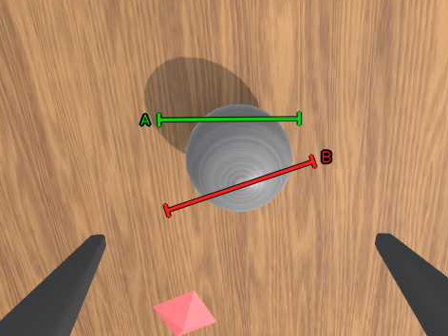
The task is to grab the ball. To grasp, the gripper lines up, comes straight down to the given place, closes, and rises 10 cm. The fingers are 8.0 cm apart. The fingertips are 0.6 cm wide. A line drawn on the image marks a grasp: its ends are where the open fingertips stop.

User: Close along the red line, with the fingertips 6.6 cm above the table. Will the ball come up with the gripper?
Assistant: No.
